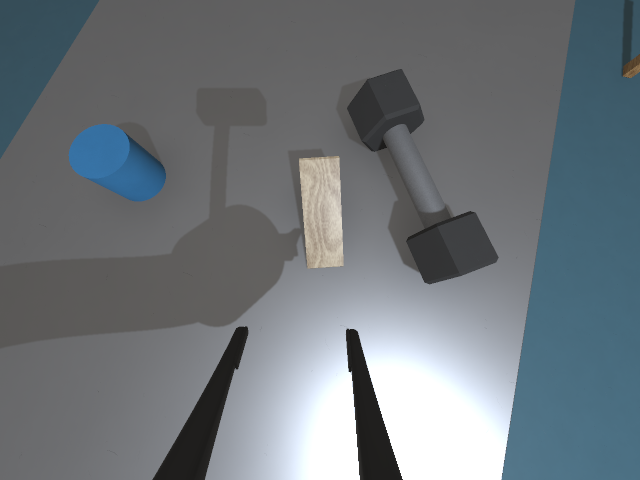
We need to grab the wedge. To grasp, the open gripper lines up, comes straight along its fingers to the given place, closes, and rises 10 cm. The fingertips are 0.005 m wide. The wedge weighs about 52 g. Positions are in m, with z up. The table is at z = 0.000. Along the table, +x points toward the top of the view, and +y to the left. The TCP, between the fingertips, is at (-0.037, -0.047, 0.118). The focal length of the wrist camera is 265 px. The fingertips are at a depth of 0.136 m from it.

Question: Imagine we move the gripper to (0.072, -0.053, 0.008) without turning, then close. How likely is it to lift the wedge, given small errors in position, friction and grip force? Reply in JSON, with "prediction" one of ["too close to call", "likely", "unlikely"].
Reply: {"prediction": "too close to call"}

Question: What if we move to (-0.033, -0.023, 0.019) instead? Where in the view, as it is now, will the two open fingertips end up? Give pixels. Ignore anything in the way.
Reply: (250, 310) and (307, 311)

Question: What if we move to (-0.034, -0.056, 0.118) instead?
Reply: (266, 322) and (364, 324)

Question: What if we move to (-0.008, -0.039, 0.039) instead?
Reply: (265, 281) and (326, 282)

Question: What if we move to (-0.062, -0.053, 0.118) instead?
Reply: (256, 383) and (358, 385)
